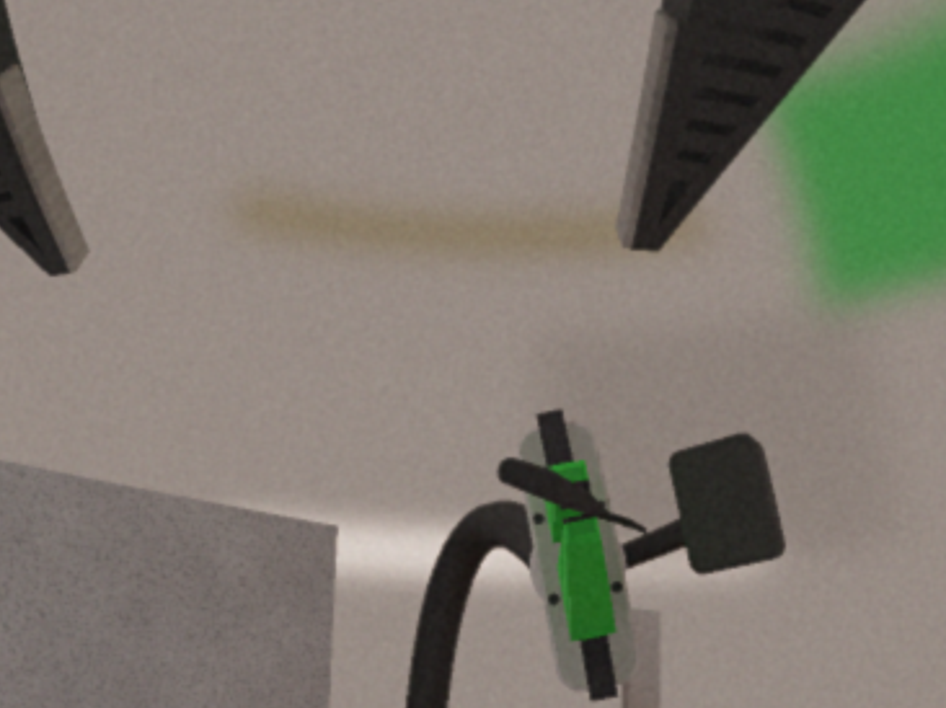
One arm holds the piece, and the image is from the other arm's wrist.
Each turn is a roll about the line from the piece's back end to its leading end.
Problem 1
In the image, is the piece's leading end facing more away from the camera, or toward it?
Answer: Toward
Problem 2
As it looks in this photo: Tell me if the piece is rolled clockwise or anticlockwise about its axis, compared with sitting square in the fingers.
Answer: Clockwise
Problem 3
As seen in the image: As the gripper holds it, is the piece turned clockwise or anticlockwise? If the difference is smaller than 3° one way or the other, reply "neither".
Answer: Clockwise
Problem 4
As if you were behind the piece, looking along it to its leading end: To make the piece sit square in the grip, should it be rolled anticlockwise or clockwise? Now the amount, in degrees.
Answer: Clockwise, 31°
